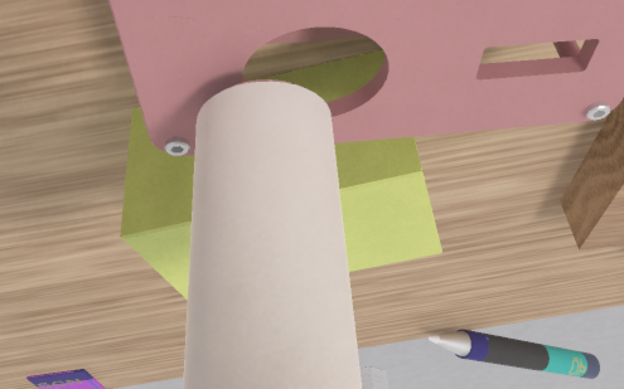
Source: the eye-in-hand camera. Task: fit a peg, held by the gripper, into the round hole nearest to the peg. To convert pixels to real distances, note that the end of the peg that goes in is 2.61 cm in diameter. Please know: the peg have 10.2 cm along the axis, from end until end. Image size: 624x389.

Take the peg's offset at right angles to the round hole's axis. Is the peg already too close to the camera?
No

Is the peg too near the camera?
No

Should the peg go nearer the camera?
Yes

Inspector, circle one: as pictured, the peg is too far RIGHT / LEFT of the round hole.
Left

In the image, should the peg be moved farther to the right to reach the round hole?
Yes

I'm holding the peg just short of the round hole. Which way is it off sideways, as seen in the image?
Left.

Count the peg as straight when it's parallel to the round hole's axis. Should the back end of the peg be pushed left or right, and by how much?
Right, 2°
